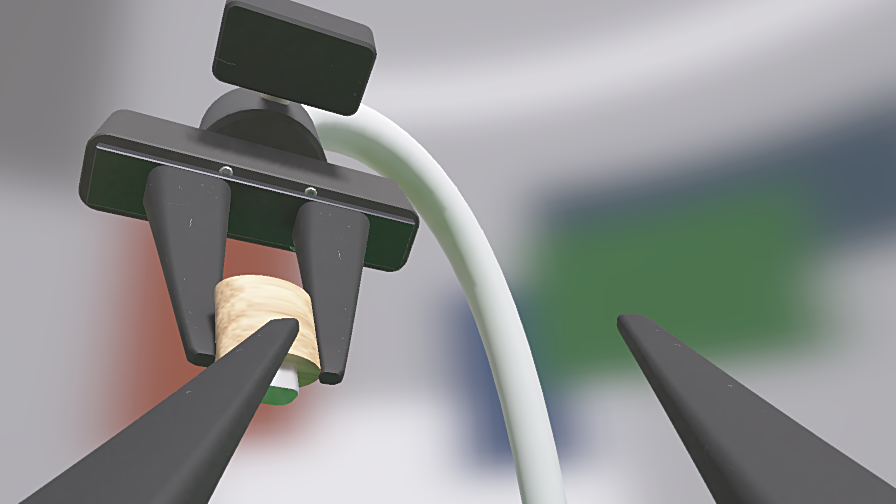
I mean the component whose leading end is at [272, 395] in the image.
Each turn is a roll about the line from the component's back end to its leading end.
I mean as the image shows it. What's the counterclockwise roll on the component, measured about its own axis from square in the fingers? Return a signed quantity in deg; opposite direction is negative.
-13.5

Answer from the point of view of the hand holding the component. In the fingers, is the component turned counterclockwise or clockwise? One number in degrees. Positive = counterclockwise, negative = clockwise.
13.5

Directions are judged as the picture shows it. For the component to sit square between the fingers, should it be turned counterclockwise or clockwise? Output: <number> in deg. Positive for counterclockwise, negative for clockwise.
13.5
